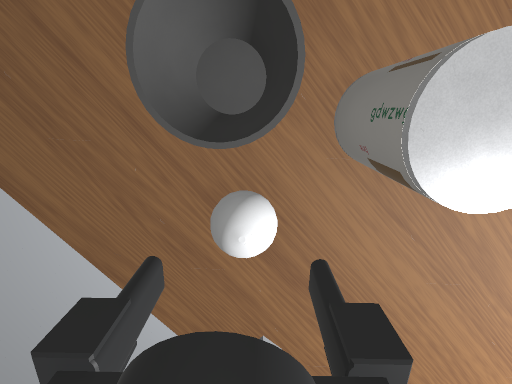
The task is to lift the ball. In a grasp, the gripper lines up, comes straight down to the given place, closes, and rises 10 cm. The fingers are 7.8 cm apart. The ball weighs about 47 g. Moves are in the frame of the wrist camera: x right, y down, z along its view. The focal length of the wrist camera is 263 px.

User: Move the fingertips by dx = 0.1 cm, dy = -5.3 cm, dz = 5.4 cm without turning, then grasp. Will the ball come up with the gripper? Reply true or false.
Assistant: false
